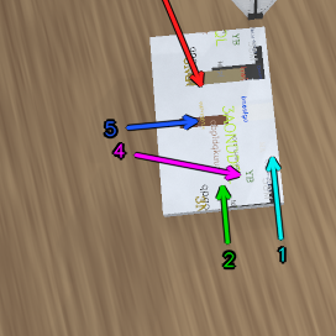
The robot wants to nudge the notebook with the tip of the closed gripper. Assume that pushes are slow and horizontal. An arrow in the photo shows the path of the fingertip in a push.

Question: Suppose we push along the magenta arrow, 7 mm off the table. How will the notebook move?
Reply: It slides, and turns counterclockwise by about 40° (seen from above).
